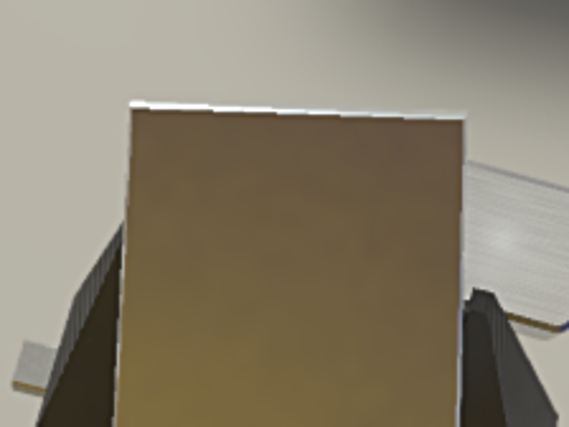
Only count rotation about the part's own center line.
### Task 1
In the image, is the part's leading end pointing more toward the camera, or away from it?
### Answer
toward
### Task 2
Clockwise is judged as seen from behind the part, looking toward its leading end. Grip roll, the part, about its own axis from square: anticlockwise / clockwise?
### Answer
clockwise
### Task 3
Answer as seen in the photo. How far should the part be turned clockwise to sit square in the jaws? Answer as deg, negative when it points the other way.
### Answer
+11
